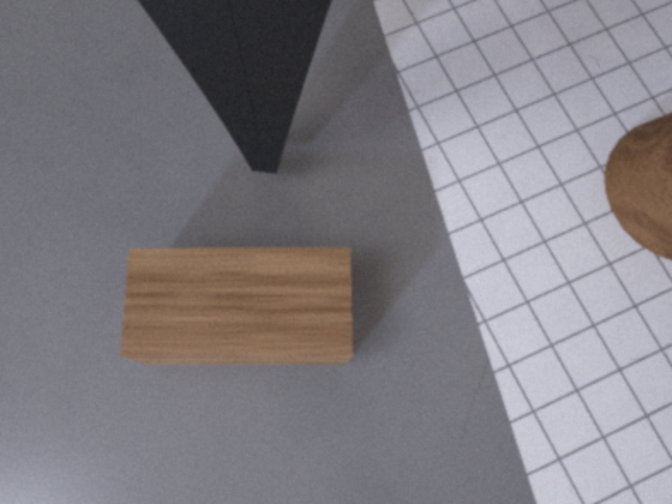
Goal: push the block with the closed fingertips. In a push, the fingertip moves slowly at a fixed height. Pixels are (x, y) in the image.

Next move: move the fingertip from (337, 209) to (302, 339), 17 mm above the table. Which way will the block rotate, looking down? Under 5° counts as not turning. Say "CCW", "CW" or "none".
CW
